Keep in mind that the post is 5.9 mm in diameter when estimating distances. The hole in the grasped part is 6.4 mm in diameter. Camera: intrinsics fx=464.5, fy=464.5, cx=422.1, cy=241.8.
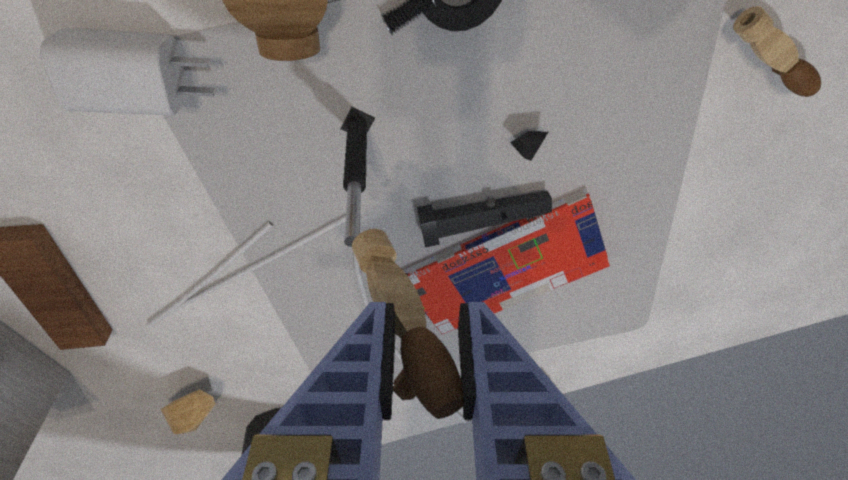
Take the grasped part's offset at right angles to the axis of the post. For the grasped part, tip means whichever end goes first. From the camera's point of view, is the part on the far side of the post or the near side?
The near side

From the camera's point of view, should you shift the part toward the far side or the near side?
The far side

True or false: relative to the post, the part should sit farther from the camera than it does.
True

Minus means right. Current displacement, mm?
-6.3 mm

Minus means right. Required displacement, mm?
6.3 mm

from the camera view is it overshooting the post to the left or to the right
to the right

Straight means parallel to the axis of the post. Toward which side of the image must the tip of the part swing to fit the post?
Right

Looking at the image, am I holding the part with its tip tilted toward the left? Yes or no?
Yes

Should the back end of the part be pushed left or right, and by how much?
Left, 19°
